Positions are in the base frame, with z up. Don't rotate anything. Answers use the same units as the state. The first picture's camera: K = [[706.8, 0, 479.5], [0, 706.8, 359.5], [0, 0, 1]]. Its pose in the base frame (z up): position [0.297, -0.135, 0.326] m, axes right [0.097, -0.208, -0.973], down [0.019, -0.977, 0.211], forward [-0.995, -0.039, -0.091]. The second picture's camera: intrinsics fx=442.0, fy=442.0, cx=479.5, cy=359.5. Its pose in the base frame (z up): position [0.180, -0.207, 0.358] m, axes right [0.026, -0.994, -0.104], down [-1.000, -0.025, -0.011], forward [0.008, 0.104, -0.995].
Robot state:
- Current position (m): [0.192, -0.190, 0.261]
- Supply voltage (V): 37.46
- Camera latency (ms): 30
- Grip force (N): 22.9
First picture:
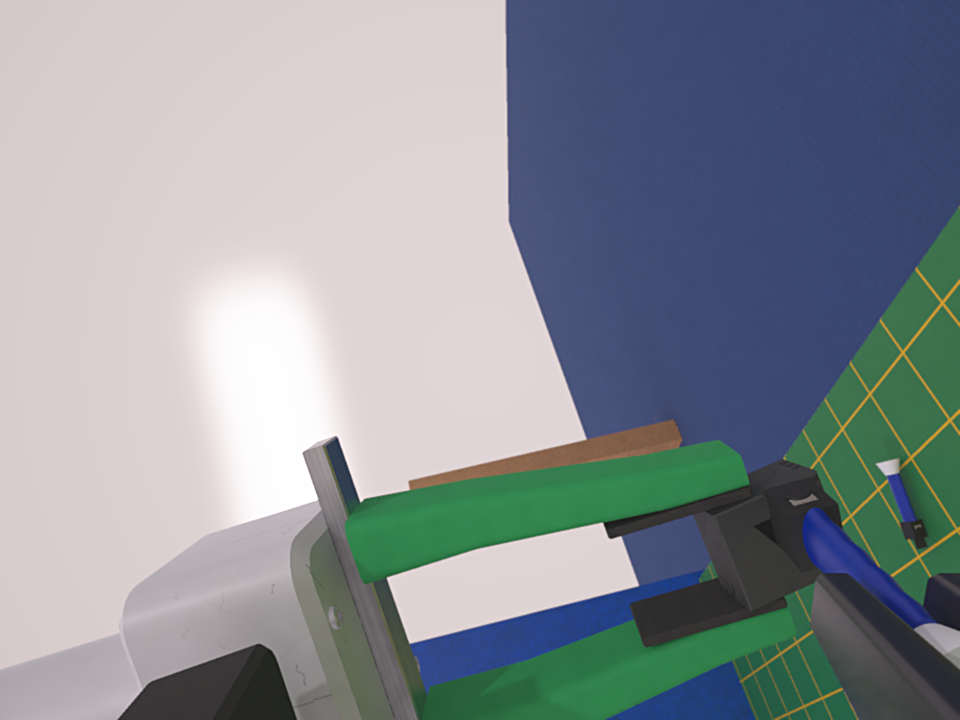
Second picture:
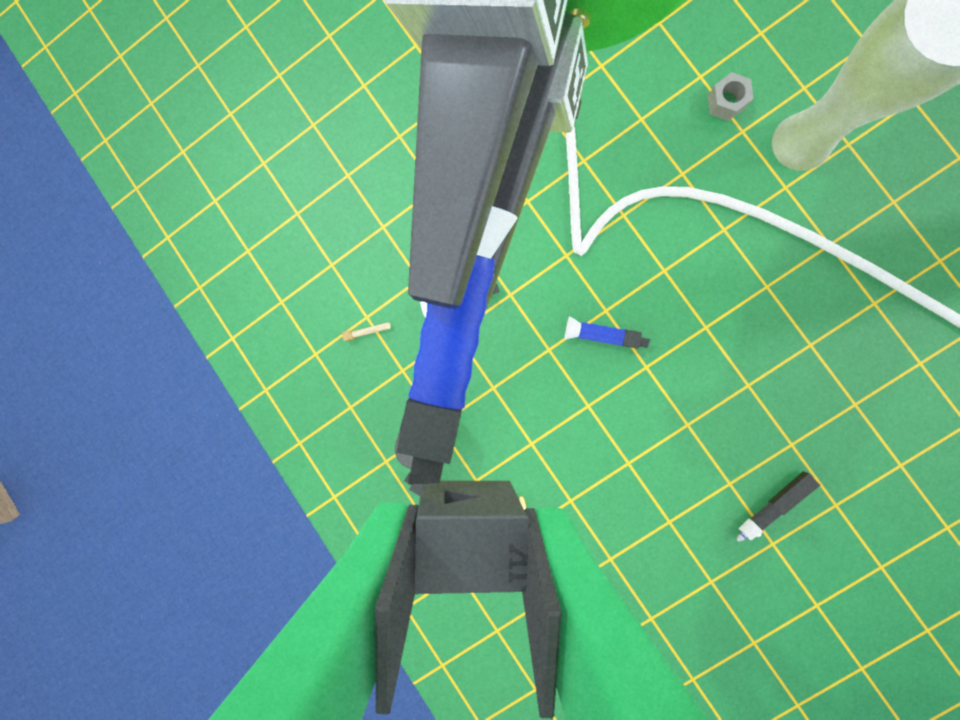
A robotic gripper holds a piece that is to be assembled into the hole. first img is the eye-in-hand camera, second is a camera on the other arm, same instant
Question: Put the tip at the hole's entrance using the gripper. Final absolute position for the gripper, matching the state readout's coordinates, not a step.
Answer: [0.188, -0.199, 0.261]
